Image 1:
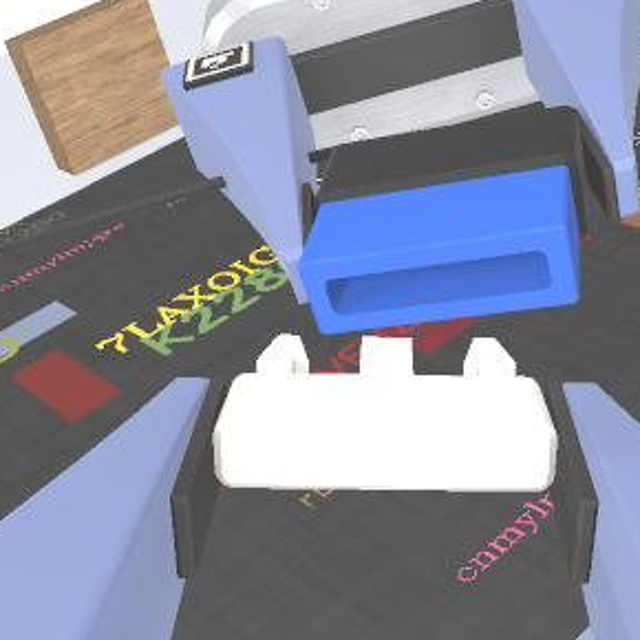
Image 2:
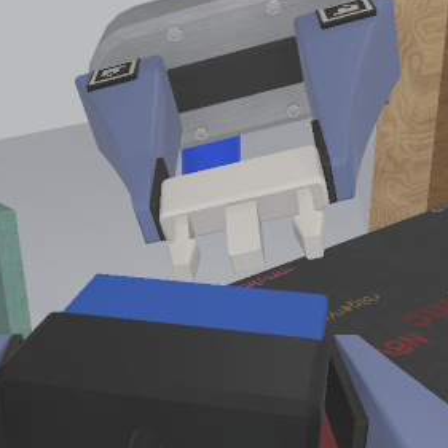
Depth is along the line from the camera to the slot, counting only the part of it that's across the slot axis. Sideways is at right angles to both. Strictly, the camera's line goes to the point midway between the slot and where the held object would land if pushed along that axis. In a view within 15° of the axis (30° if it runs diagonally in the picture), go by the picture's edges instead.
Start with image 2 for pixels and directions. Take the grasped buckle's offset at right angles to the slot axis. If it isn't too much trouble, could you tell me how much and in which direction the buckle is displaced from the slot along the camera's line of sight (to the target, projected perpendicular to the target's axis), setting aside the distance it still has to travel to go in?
5.0 mm toward the camera

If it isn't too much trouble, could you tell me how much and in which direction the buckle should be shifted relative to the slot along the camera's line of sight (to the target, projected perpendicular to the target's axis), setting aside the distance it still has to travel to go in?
5.0 mm away from the camera

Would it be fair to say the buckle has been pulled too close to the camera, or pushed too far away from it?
pulled

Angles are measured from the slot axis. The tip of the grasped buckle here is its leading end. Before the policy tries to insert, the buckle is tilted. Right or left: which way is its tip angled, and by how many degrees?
Right, 17 degrees

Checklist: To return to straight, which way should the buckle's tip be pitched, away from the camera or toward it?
The tip should be pitched 11° toward the camera.

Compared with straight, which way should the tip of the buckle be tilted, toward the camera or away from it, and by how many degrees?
Toward the camera, 11°

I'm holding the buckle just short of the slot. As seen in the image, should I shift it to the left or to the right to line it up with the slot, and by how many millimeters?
To the left, 2.6 mm
